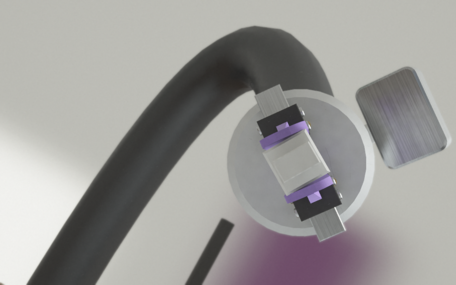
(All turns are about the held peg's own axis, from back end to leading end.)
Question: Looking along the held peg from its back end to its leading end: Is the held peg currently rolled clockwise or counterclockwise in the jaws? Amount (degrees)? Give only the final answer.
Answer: 5.4 deg clockwise
